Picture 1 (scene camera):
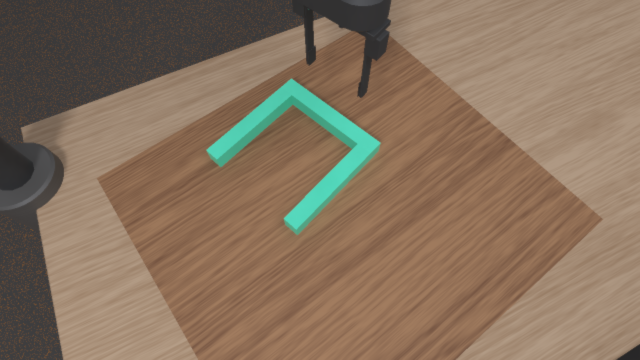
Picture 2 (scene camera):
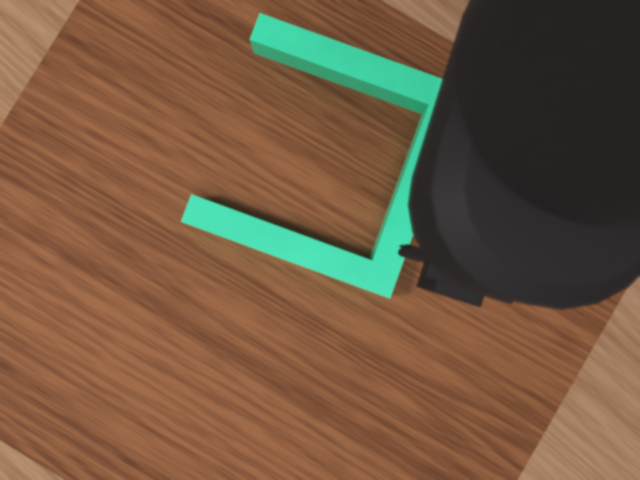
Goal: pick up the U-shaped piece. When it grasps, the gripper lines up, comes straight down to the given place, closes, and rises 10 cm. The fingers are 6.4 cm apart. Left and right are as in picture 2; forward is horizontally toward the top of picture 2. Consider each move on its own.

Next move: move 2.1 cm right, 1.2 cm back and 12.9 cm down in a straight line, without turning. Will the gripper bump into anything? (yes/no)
yes

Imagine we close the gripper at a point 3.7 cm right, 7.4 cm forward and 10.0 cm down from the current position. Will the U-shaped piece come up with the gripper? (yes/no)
no

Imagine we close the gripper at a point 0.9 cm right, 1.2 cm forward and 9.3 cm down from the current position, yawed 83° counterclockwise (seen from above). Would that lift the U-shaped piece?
Yes

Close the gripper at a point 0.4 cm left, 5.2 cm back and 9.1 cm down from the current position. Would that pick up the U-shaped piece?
No.

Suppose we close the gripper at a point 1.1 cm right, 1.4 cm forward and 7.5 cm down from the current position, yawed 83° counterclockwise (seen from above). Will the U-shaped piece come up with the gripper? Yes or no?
No

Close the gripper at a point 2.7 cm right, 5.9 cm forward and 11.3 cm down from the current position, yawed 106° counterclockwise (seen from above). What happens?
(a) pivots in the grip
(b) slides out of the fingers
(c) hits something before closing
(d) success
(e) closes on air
c

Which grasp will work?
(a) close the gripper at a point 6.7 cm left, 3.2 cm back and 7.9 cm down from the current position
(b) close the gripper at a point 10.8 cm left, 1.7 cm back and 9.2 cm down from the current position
(b)

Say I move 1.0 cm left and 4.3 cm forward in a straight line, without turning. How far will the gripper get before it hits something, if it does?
All the way
